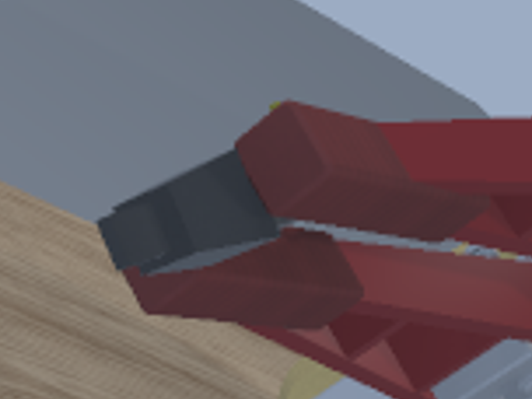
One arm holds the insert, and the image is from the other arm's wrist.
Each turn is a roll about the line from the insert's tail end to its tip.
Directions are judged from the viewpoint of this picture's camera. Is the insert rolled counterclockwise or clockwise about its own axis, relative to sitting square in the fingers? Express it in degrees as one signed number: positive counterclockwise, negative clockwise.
-14.1
